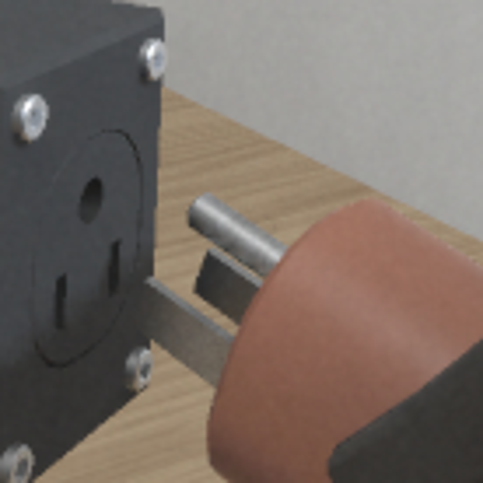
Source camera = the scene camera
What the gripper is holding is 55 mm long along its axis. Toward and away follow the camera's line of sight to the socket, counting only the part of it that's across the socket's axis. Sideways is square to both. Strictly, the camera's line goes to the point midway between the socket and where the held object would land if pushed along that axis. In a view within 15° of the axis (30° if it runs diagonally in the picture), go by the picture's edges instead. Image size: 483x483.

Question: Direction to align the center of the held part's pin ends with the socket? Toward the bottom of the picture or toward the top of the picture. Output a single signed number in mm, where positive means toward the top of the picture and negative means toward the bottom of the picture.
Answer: -2.1
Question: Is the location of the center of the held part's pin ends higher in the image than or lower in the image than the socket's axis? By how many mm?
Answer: Higher, 2.1 mm
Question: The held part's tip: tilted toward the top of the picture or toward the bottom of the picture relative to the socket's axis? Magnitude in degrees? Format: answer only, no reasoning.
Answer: Up, 20 degrees
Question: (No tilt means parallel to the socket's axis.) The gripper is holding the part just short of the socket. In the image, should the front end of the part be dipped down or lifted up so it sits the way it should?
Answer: down
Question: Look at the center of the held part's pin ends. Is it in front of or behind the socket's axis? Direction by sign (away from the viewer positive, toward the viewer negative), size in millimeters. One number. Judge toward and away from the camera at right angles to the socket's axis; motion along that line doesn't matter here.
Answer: 5.1
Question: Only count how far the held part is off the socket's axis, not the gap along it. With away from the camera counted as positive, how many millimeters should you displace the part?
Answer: -5.1 mm
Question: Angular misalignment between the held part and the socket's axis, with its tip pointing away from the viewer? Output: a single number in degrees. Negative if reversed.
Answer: 1
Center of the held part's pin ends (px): x=182, y=248
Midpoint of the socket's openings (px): x=89, y=246
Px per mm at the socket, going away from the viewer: 3.8
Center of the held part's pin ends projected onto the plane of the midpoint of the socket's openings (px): x=112, y=233
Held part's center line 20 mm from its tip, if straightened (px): x=326, y=277
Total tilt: 20 degrees
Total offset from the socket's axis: 5.5 mm
